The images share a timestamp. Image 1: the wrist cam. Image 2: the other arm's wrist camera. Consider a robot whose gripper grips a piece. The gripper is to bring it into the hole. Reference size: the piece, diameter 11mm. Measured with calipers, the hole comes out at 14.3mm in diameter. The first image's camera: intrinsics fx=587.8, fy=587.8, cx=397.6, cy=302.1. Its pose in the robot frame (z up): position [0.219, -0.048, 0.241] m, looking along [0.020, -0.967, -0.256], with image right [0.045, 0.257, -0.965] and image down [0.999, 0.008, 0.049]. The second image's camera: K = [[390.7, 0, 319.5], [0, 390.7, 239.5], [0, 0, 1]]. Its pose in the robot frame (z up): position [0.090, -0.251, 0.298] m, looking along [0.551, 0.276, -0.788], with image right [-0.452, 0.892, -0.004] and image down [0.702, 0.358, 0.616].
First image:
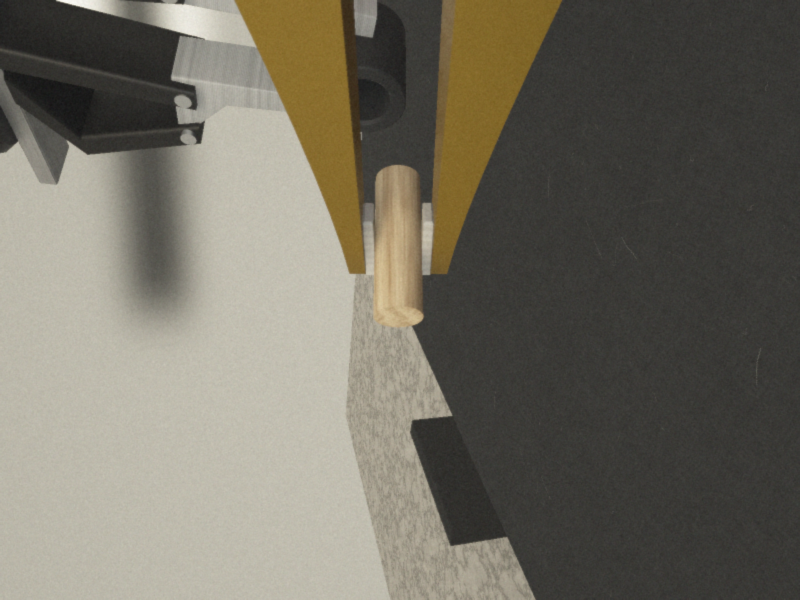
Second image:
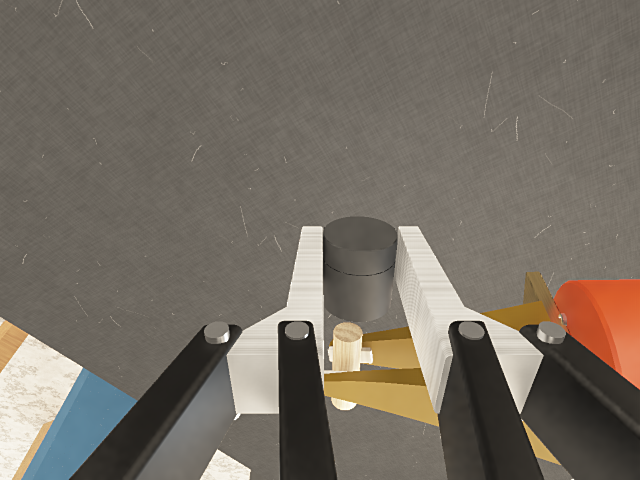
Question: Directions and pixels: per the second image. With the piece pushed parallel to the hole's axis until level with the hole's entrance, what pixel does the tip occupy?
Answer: (350, 283)

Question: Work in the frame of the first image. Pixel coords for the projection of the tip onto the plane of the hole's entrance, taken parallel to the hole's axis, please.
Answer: (397, 112)

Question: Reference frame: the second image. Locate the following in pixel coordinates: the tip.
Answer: (347, 332)

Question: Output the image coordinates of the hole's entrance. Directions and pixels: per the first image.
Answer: (362, 102)

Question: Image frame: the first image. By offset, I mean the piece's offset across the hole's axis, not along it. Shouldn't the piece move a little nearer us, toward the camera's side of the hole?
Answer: Yes

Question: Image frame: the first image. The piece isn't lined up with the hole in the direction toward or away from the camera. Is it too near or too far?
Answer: Too far

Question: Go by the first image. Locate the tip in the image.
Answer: (397, 179)

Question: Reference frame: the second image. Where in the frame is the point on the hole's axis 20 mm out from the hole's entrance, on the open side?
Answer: (353, 345)

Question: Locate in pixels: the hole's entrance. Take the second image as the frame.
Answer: (356, 300)

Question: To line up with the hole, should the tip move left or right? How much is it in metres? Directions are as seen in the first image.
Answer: left, 0.0092 m

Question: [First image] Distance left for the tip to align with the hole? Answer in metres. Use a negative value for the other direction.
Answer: +0.0092

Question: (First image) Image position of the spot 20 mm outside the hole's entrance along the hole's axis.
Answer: (360, 163)

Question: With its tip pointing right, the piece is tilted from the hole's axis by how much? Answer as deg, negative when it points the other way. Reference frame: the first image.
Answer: 0

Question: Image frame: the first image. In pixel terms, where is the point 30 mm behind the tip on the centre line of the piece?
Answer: (398, 286)

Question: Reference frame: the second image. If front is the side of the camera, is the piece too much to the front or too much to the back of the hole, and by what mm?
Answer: Too much to the back, 9.4 mm.

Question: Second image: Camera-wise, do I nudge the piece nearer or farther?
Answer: nearer
